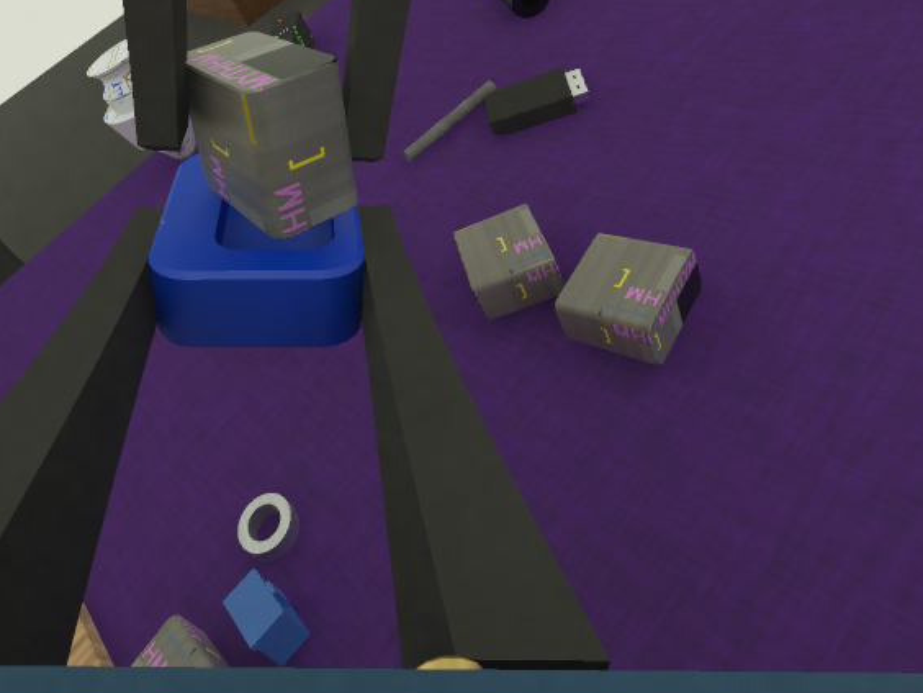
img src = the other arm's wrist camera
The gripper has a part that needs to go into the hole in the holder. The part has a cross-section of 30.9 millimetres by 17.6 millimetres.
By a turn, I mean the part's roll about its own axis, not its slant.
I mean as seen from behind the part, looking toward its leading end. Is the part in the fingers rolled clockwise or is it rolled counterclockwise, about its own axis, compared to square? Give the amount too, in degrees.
counterclockwise, 31°
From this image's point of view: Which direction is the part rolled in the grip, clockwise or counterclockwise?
counterclockwise
